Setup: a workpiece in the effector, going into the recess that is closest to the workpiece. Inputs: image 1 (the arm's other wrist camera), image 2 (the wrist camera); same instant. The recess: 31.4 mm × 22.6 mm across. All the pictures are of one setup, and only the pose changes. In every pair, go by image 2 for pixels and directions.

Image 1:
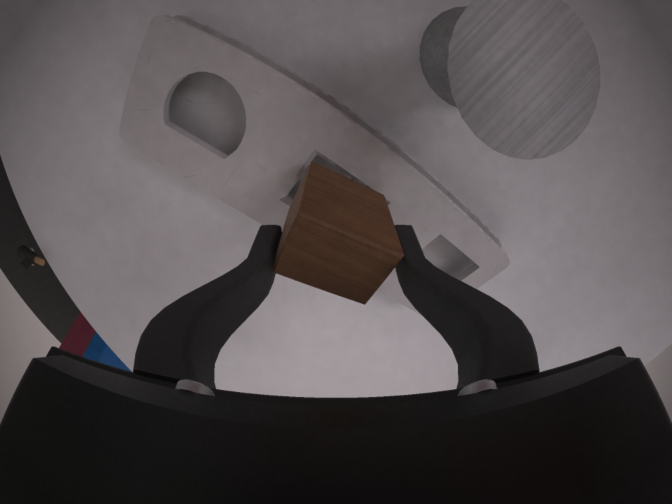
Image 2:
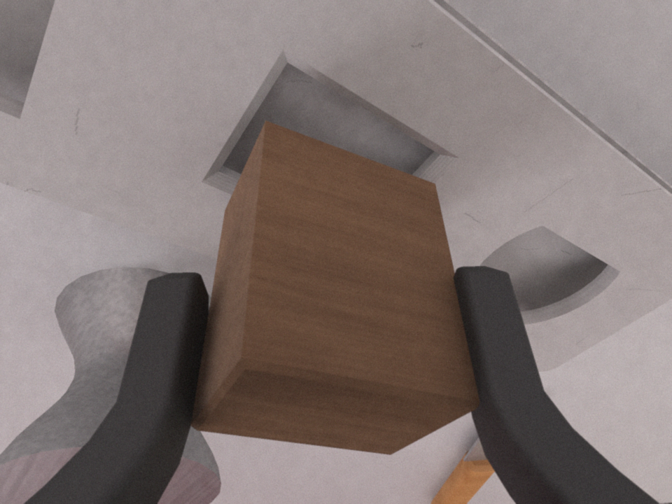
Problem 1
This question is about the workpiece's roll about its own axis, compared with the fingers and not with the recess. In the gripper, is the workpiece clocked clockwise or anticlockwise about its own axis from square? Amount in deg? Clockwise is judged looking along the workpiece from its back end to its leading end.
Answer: Clockwise, 26°

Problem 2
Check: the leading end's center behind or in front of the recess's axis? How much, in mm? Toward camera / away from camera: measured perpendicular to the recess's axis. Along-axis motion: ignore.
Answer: Behind, 2 mm

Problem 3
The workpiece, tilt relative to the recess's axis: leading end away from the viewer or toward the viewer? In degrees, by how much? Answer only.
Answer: Toward, 5°

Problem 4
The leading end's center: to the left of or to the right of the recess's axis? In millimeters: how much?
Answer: Left, 2 mm

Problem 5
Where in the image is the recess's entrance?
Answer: [332, 169]

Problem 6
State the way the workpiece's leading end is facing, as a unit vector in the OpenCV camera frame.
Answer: [-0.03, -0.78, 0.62]

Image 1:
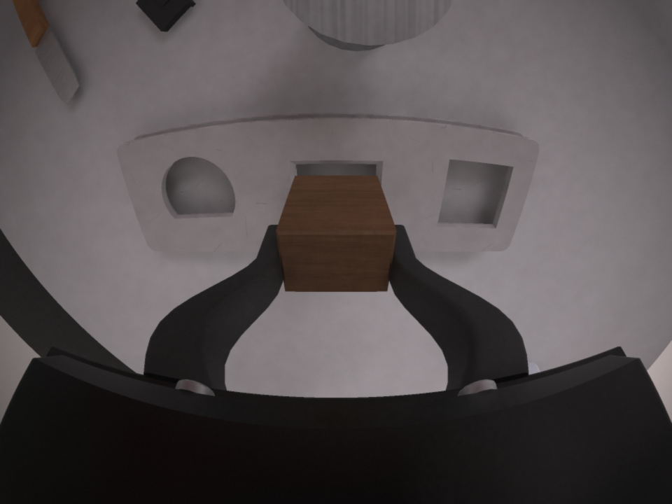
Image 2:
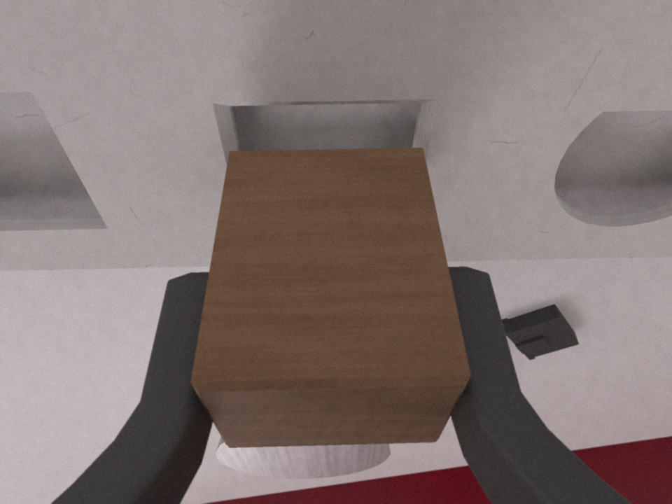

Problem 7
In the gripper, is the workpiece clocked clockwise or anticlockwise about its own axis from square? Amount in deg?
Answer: 0°

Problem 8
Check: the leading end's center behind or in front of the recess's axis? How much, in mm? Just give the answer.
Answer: 0 mm

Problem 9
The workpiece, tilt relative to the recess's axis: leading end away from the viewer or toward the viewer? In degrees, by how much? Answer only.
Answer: 0°

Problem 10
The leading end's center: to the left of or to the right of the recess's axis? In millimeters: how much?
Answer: 0 mm

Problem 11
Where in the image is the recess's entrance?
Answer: [326, 165]

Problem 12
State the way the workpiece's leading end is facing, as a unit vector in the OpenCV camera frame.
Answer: [-0.03, -0.78, 0.62]

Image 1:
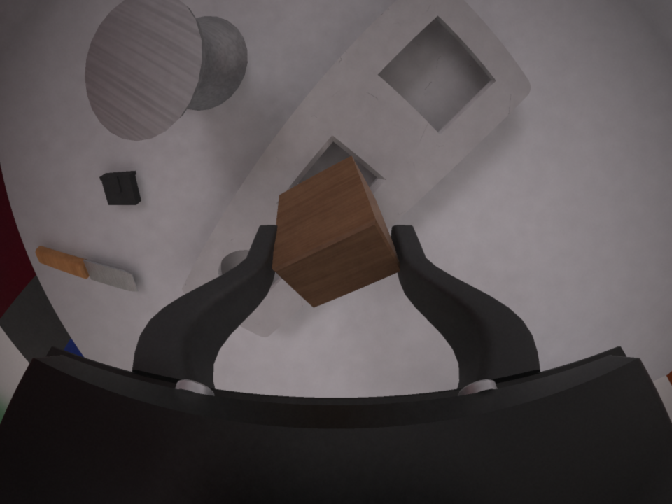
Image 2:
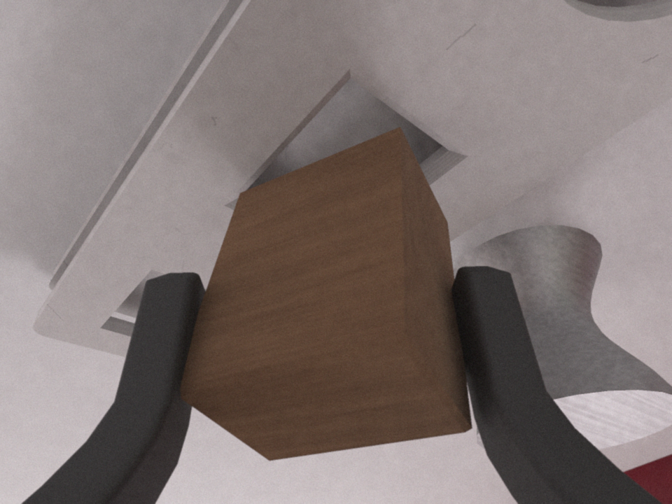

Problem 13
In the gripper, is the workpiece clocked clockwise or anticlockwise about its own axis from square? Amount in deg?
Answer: Anticlockwise, 28°

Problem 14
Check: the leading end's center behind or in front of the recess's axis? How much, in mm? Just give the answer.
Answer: Behind, 1 mm

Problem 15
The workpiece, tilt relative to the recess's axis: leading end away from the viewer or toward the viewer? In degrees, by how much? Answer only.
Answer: Away, 7°

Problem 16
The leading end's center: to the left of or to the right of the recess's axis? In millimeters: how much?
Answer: 0 mm

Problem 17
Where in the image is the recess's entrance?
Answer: [341, 182]

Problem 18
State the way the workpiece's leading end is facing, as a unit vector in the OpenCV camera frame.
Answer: [0.08, -0.71, 0.70]

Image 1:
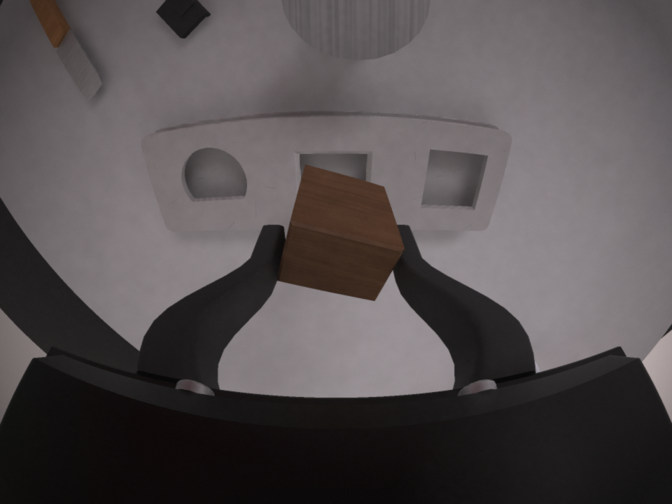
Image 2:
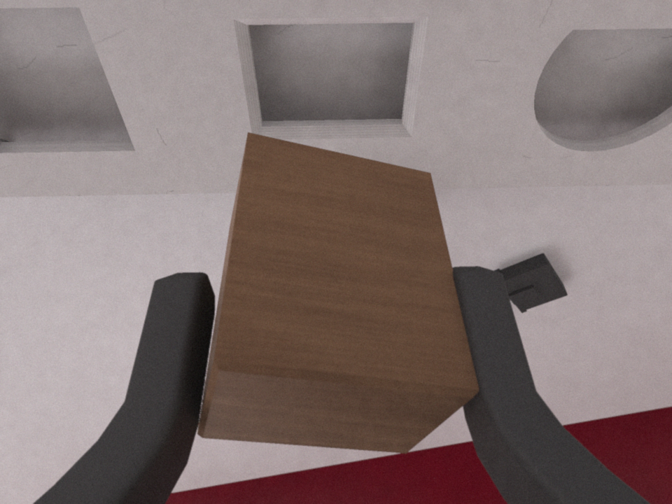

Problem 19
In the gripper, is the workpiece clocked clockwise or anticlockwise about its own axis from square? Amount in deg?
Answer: Clockwise, 17°

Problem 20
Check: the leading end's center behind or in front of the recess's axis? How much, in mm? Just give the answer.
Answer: Behind, 4 mm

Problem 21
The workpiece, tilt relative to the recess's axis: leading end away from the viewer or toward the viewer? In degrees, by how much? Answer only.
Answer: 0°

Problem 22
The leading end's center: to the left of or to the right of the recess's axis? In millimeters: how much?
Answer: Left, 2 mm

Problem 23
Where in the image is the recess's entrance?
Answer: [332, 84]

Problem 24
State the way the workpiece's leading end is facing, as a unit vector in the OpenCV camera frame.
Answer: [-0.03, -0.76, 0.65]
